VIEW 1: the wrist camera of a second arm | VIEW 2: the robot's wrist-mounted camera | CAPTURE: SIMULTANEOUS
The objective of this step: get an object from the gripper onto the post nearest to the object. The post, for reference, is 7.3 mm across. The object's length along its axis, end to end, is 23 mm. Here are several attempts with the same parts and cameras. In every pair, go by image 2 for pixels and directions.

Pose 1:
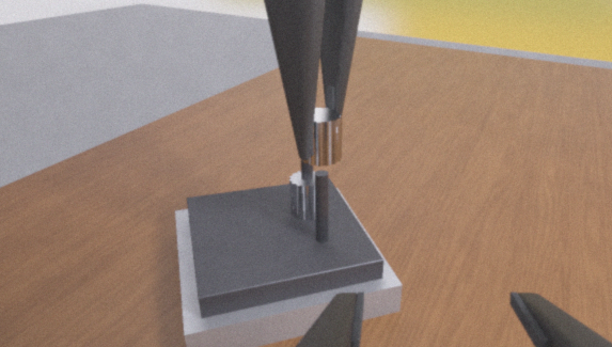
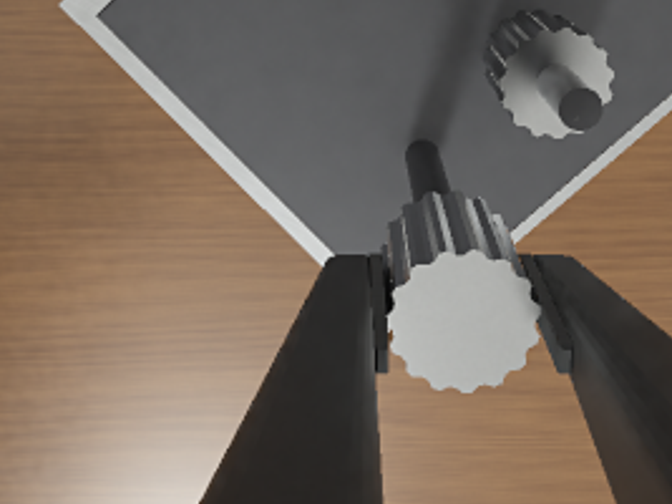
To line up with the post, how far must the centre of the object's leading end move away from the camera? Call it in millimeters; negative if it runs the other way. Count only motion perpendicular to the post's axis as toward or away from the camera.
0.0
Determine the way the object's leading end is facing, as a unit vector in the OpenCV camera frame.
[0.00, -0.20, 0.98]

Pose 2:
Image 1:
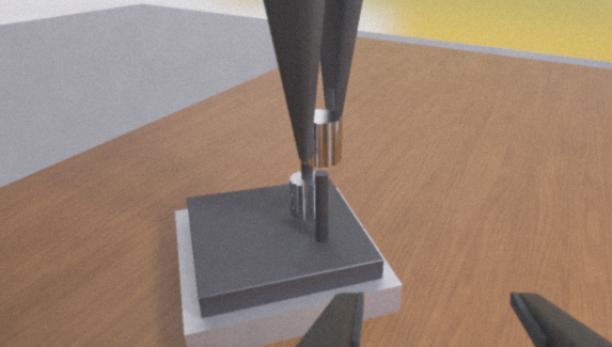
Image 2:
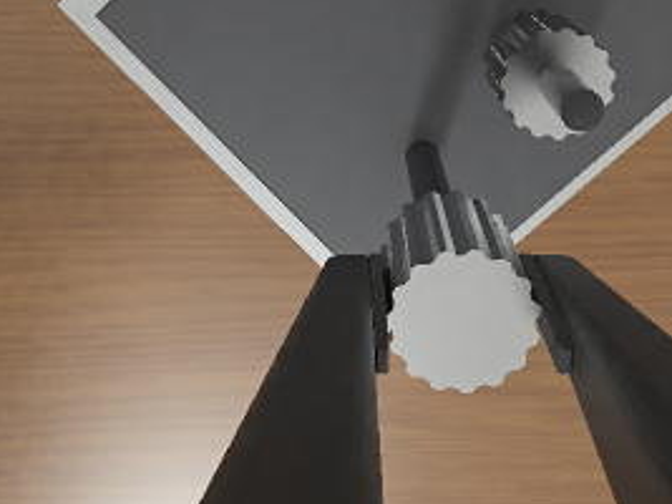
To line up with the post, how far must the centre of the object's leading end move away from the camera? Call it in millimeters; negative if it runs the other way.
0.0
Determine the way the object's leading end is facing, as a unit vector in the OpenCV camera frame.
[0.00, -0.20, 0.98]

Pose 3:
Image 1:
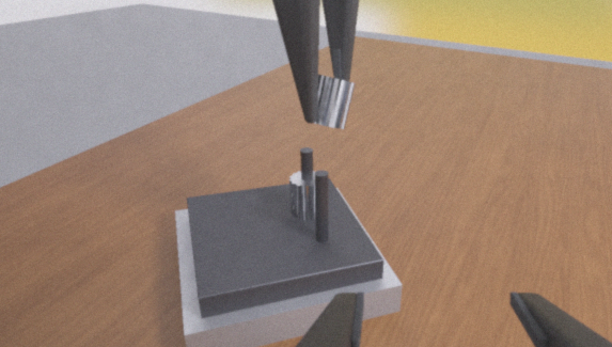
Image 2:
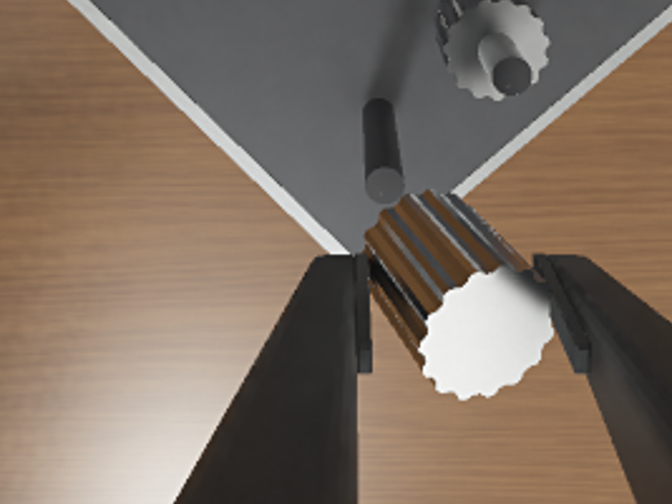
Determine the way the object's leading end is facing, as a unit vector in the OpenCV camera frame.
[-0.34, -0.31, 0.89]

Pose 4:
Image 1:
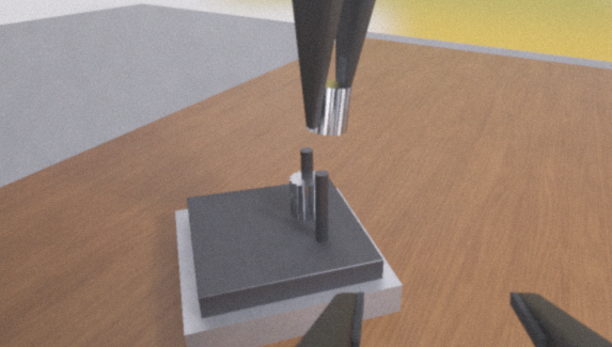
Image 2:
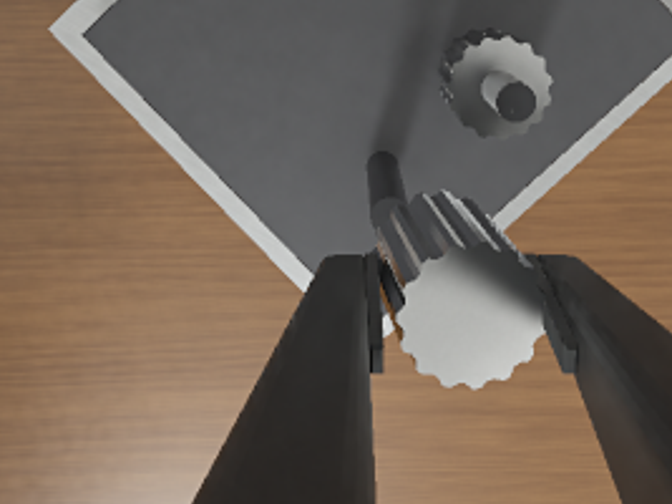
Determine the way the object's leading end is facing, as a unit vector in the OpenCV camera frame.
[-0.13, -0.15, 0.98]

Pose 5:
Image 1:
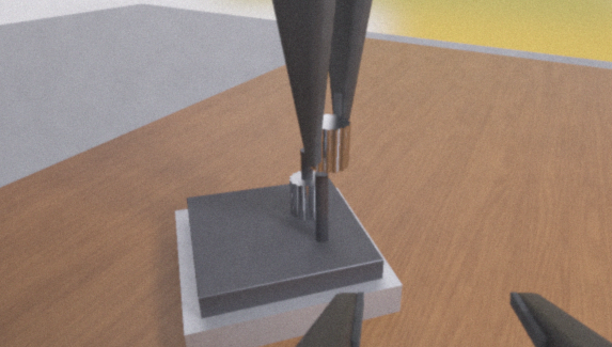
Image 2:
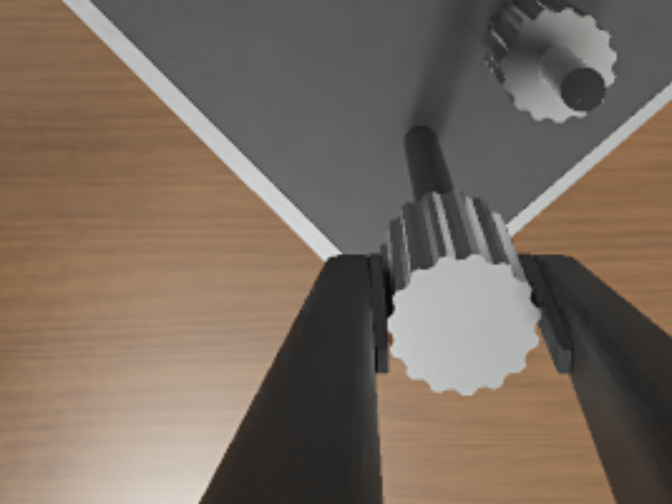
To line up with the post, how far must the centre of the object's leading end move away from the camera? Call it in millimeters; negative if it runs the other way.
-3.8
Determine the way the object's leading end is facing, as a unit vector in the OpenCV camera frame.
[0.00, -0.22, 0.97]
